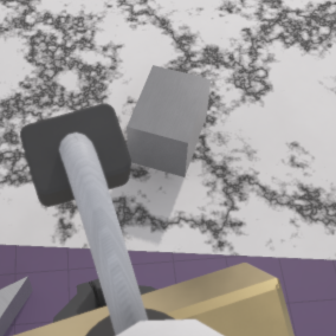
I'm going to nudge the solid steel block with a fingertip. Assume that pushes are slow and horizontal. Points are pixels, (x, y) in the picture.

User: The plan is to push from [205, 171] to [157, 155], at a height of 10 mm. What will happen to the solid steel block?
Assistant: It slides, and turns clockwise by about 40° (seen from above).
